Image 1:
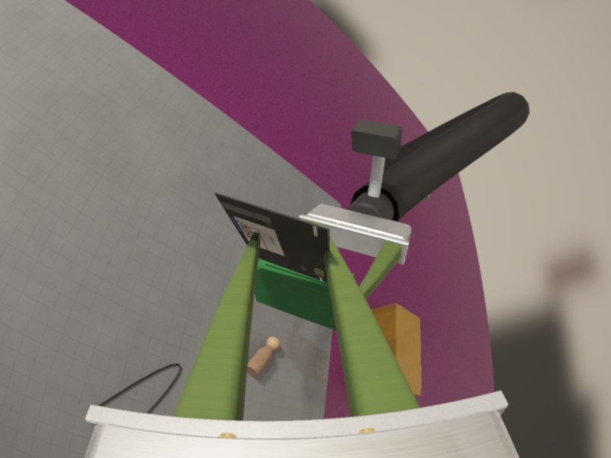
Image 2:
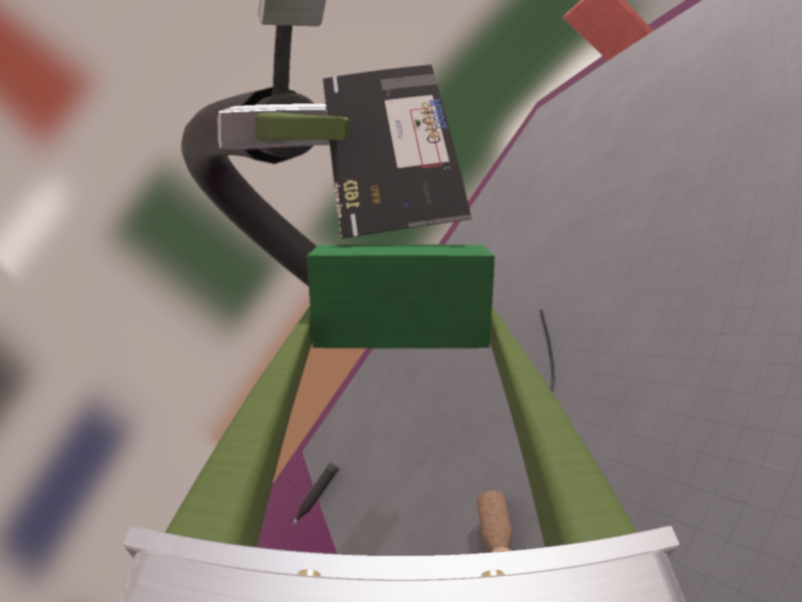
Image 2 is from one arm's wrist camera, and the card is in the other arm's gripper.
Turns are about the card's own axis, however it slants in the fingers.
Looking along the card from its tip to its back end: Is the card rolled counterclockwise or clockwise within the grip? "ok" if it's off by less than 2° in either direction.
Counterclockwise
